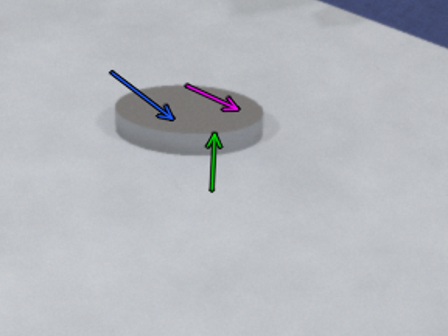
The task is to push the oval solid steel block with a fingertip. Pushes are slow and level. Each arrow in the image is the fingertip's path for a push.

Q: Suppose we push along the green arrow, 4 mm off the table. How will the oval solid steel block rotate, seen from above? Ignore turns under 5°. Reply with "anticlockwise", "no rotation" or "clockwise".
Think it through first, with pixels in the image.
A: The push goes from (211, 190) to (214, 134).
In the image, it goes mostly up.
The center of mass is at (189, 119).
The push's line passes right of the center of mass.
Pushing up, right of the center of mass, turns it counterclockwise.
Answer: anticlockwise
